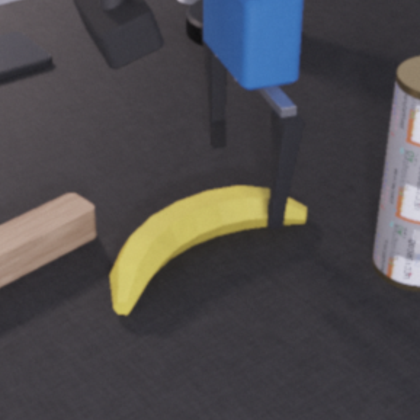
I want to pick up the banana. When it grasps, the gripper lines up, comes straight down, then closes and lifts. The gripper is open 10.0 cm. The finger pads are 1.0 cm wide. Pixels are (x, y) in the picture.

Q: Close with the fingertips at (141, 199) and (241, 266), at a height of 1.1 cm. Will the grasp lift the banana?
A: Yes.
